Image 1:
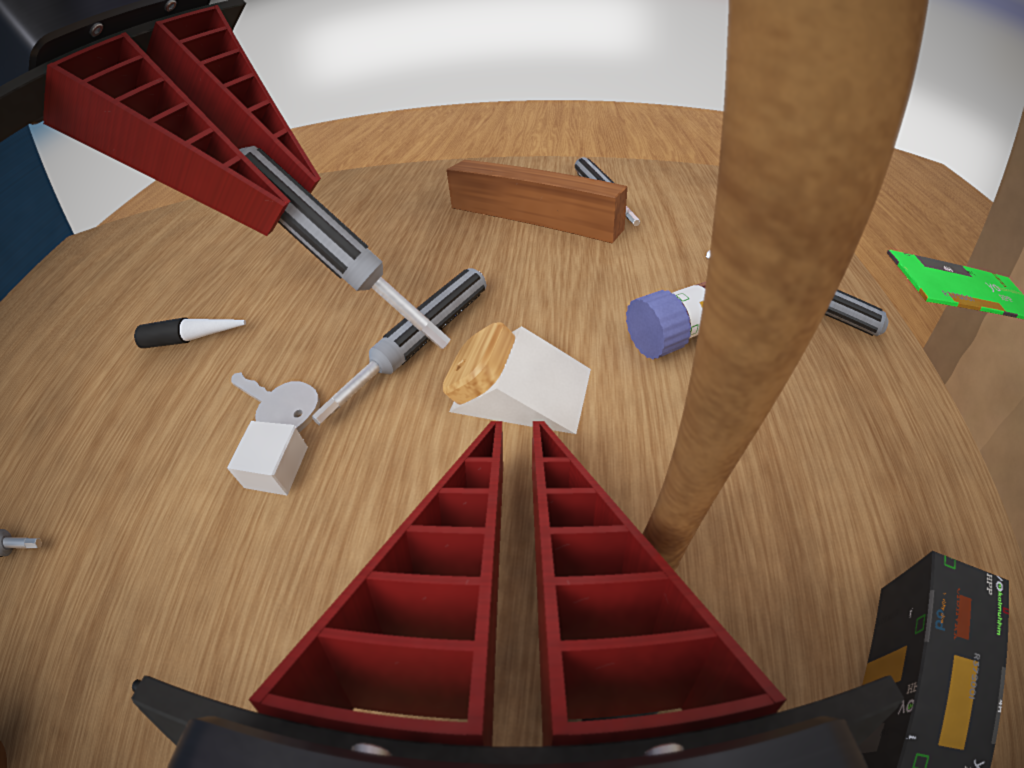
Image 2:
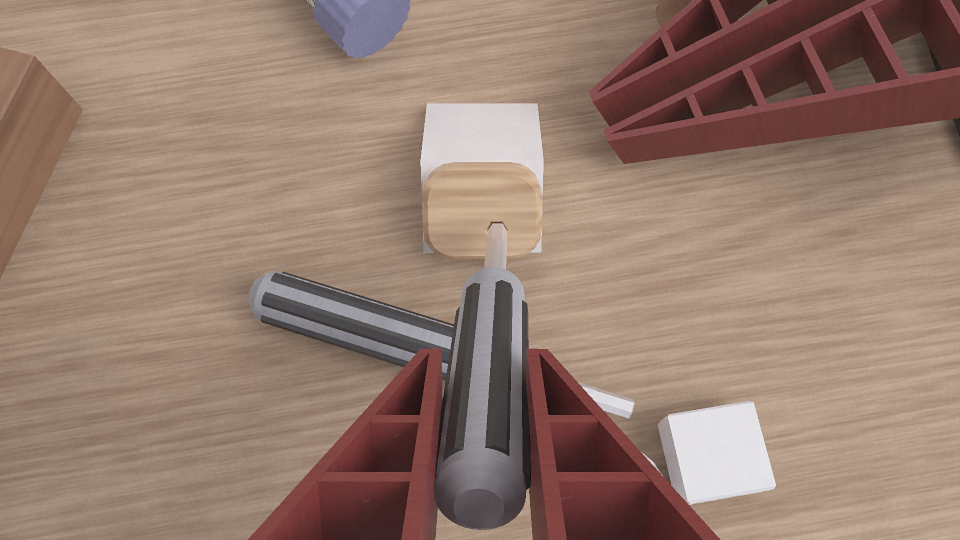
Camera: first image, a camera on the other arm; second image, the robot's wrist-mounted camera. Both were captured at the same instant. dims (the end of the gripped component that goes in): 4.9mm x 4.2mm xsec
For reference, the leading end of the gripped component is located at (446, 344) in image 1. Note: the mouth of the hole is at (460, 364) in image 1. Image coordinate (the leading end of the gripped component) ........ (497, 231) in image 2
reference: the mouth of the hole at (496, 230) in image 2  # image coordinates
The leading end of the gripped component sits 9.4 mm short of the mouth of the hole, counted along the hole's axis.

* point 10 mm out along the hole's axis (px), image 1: (439, 346)
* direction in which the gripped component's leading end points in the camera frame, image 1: [0.70, 0.63, 0.34]
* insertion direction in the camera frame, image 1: [0.67, 0.62, 0.40]
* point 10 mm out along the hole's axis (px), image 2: (496, 243)
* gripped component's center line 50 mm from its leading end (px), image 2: (490, 329)
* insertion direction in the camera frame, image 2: [0.00, -0.38, 0.93]
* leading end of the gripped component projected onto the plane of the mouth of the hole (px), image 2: (497, 219)
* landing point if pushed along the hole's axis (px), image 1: (465, 362)

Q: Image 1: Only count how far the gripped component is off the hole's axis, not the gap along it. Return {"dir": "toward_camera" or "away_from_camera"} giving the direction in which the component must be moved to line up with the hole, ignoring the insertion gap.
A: {"dir": "away_from_camera"}

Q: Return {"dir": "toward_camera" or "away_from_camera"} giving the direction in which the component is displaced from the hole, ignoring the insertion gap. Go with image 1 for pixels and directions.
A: {"dir": "toward_camera"}

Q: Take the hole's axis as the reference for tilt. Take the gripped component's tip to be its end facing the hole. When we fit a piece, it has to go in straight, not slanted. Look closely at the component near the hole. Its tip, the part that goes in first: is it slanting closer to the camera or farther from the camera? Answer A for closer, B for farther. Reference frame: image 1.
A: A

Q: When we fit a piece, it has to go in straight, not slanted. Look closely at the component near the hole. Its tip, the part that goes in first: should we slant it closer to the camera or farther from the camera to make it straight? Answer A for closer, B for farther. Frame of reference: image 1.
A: B

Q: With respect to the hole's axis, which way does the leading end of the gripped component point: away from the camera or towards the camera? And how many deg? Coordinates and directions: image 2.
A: towards, 3°

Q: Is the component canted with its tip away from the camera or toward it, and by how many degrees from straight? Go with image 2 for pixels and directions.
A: Tip toward the camera, 3°
